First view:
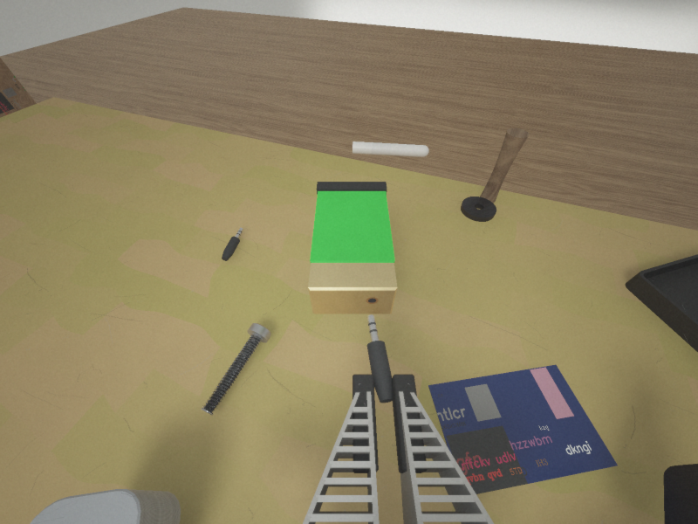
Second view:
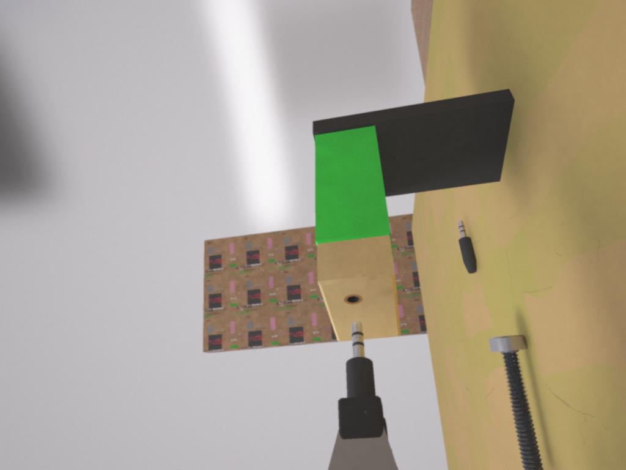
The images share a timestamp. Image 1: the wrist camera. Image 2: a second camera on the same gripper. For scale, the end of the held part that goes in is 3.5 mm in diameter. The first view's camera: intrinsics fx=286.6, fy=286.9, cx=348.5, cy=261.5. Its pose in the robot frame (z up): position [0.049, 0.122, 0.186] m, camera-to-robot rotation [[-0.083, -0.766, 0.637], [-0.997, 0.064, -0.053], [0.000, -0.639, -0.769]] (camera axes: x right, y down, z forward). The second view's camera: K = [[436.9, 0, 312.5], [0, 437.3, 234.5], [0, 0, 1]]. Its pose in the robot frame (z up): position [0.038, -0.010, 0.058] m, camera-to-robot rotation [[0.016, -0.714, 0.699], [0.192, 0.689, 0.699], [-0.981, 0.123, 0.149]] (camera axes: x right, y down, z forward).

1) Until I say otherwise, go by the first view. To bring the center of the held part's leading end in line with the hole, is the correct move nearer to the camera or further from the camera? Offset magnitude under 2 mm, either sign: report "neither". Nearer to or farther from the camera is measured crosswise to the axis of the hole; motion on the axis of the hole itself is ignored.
neither
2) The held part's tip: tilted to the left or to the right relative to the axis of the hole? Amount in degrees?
7° left
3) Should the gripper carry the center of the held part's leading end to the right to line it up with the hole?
Yes
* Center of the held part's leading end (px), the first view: (370, 315)
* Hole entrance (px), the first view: (372, 300)
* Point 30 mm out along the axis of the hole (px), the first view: (375, 362)
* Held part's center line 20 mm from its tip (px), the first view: (378, 358)
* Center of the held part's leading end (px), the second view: (356, 323)
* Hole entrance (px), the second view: (353, 299)
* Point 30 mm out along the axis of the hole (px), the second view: (359, 393)
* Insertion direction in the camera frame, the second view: [0.00, -0.77, 0.64]
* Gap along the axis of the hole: 7.9 mm
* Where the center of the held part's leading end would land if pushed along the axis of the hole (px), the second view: (355, 301)
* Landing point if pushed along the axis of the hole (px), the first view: (369, 301)
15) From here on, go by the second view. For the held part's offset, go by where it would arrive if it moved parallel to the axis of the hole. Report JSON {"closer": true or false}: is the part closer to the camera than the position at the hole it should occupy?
{"closer": false}
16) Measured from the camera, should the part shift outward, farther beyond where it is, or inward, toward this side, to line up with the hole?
Inward
